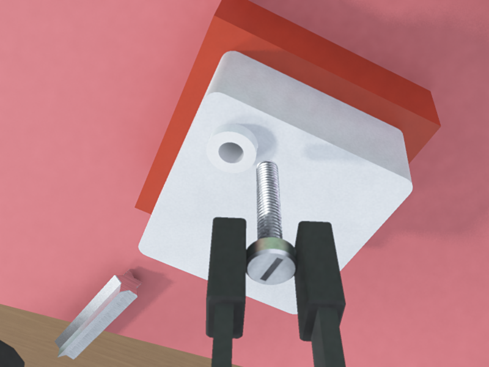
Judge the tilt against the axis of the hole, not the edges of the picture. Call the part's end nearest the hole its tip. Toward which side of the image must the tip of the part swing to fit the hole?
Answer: Right
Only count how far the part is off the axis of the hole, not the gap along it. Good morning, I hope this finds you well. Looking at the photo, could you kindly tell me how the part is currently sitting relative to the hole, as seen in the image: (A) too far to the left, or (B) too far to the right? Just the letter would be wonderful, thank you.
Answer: B
